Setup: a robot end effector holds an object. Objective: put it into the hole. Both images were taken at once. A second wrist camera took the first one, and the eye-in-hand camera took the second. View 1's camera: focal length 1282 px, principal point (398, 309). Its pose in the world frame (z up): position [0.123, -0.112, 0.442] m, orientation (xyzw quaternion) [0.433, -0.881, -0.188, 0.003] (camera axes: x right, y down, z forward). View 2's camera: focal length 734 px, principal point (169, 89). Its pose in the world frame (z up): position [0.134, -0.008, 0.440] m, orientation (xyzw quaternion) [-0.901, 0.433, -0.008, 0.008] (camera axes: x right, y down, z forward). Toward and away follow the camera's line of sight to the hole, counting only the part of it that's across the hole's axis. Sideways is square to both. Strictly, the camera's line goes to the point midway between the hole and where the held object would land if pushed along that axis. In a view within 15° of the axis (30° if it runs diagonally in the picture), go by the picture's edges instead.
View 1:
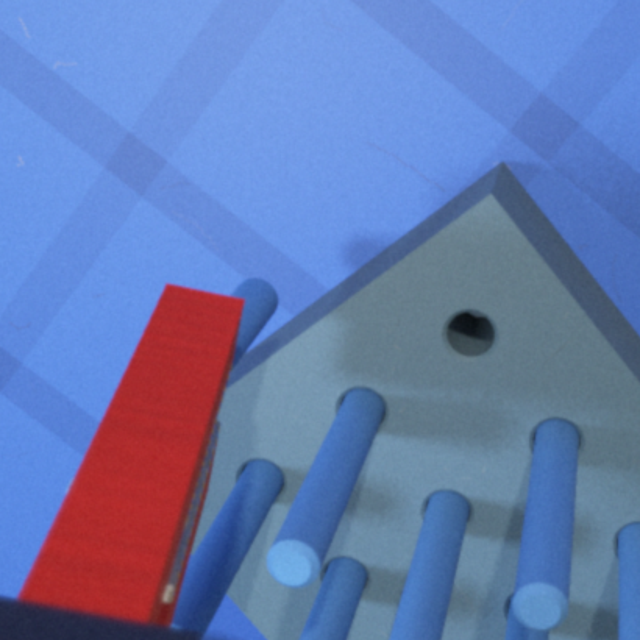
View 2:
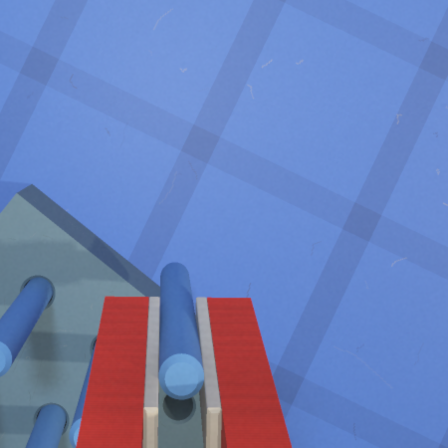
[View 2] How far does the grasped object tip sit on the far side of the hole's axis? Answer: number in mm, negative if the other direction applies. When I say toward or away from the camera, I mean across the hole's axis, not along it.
-32
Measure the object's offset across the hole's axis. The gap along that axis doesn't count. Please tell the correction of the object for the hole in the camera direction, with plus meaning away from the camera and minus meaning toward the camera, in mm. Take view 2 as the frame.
+32 mm
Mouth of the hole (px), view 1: (470, 335)
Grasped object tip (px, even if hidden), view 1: (258, 297)
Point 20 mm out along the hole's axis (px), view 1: (454, 388)
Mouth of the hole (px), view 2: (178, 406)
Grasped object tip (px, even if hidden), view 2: (174, 275)
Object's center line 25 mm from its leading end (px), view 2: (176, 304)
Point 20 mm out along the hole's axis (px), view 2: (180, 445)
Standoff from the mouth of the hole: 4 mm
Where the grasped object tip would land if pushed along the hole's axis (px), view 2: (174, 271)
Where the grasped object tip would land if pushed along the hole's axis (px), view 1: (265, 288)
